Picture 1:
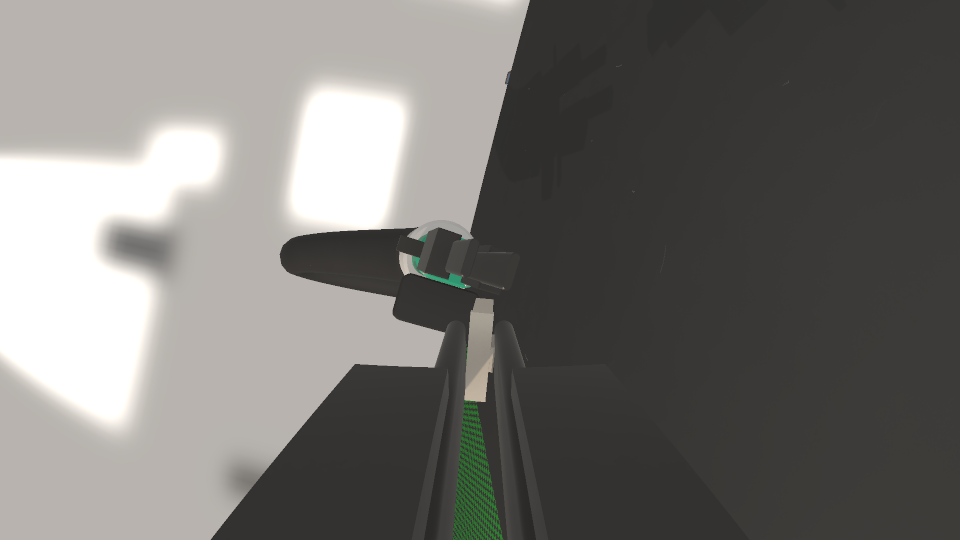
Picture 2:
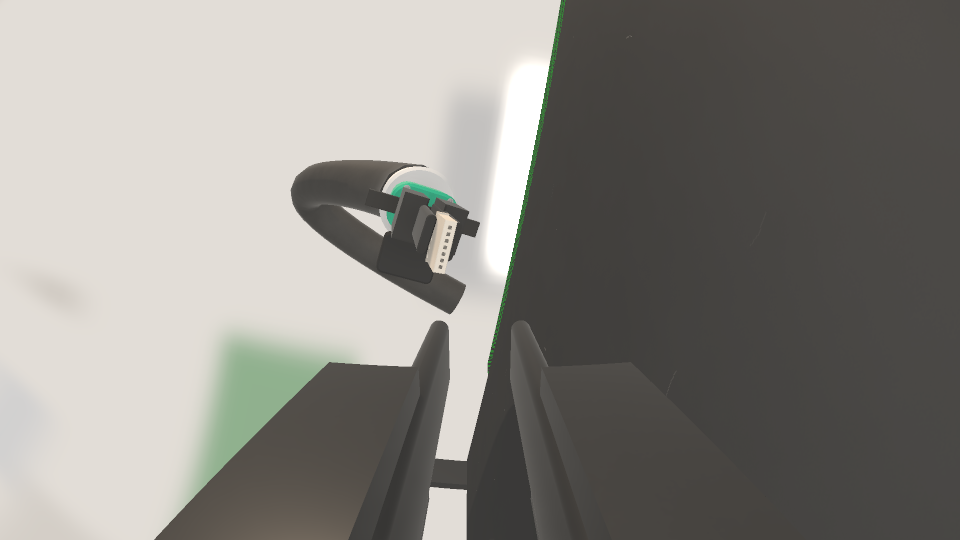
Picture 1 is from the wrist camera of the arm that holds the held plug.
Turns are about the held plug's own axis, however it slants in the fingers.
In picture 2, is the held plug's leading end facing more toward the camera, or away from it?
Toward

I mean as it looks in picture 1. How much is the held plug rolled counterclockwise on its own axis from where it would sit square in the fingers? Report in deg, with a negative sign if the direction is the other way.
-4.8
